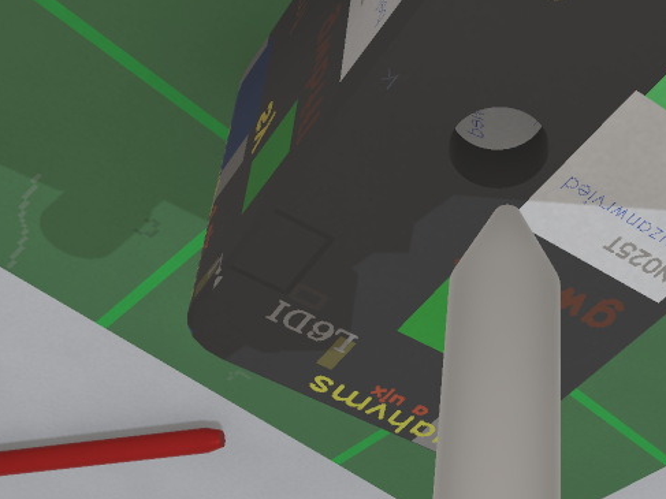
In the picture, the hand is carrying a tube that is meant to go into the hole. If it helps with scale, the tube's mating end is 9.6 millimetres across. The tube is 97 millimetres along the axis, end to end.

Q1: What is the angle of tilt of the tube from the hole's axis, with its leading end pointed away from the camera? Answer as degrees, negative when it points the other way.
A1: -5
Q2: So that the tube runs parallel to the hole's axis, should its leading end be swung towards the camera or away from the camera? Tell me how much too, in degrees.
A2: 5° away
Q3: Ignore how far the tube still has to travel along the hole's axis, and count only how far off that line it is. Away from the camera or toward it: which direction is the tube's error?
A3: Toward the camera.
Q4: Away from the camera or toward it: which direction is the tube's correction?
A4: Away from the camera.
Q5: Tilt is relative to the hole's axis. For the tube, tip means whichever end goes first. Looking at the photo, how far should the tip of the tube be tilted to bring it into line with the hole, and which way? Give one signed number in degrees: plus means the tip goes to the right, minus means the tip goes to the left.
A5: -3°
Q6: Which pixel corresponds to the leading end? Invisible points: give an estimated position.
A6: [507, 214]
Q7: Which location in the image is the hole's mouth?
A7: [498, 149]
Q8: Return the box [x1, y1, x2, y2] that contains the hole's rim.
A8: [448, 107, 549, 188]
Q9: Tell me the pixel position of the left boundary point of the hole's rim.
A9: [448, 150]
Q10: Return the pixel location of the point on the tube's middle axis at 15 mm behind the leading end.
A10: [502, 345]
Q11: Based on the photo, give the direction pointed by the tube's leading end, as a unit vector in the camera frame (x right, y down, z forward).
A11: [0.04, -0.81, 0.59]
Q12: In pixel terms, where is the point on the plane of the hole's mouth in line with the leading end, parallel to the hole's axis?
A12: [504, 113]
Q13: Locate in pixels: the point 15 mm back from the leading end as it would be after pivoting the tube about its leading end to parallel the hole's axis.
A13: [510, 334]
